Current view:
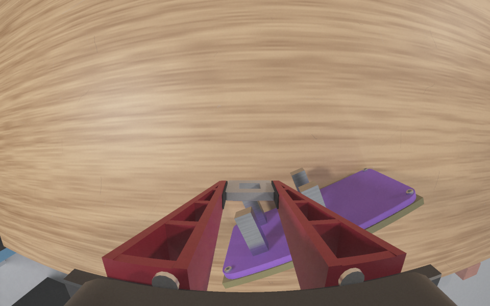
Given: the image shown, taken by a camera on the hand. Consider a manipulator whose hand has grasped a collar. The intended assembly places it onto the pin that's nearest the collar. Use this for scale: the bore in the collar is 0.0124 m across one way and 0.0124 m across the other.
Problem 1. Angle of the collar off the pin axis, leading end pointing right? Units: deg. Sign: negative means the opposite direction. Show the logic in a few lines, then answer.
Leading end at (249, 193)
10 mm back along its center line: (249, 177)
If it were straight, that would be at (242, 178)
The difference has a component of 6.7 px right
At about 1.7 px/mm, that's 6.7 / 1.7 = 3.9 mm
Its tail end leans asin(3.9 / 10) = 23° that way, so its leading end points left
Final answer: -23
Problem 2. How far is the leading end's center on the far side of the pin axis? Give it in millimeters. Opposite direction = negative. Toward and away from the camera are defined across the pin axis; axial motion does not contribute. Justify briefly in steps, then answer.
Leading end at (249, 193), pin at (242, 212)
Gap along the axis ≈ 11.8 mm
Pushed straight on, it lands at (257, 210)
Its miss has a component of 4.5 px toward the camera
Scale that way ≈ 0.52 px/mm
Offset = 4.5 / 0.52 = 8.7 mm
Final answer: -8.7
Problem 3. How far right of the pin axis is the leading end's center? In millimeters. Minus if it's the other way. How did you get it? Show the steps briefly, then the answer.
Leading end at (249, 193), pin at (242, 212)
Gap along the axis ≈ 11.8 mm
Pushed straight on, it lands at (257, 210)
Its miss has a component of 13.7 px right
Scale that way ≈ 1.6 px/mm
Offset = 13.7 / 1.6 = 8.6 mm
Final answer: 8.6
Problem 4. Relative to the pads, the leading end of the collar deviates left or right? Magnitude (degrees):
Unclear from this view: somewhere between 10° left and 19° right. A closer look or another angle would help.
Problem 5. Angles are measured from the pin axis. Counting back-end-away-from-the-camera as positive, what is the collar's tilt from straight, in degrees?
-5 degrees
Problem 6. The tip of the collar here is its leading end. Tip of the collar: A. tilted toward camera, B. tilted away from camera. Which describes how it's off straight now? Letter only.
B
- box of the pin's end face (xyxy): [234, 206, 251, 218]
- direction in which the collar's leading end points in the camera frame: [0.00, 0.99, 0.13]
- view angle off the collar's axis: 73°
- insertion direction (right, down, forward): [0.40, 0.91, 0.10]
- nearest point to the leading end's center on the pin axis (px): (235, 196)
